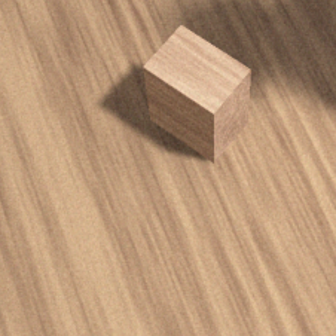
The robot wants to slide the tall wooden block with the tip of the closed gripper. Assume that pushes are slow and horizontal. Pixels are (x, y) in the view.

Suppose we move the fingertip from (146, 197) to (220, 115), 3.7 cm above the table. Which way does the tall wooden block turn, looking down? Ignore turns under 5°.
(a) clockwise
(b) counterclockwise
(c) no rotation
b
